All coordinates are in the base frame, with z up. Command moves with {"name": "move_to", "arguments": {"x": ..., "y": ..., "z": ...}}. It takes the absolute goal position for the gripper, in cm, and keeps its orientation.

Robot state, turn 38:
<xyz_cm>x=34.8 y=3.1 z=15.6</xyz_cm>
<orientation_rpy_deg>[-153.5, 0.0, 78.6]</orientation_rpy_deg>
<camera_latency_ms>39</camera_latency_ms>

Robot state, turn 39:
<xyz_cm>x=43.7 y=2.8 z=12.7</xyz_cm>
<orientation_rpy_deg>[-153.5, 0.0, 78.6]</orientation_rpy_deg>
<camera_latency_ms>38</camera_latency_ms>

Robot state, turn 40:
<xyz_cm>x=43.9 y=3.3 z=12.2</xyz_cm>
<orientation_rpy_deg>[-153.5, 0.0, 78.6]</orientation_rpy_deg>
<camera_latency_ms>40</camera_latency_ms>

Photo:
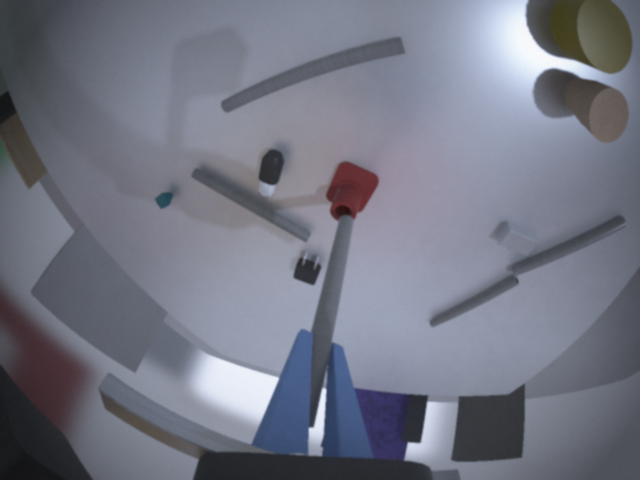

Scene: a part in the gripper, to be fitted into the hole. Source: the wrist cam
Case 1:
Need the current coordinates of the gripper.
x=43.9 y=3.3 z=12.2
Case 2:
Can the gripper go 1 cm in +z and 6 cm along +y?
{"name": "move_to", "arguments": {"x": 43.9, "y": 9.3, "z": 13.2}}
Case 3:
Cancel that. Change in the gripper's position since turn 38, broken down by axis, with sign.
x=9.1 y=0.2 z=-3.4
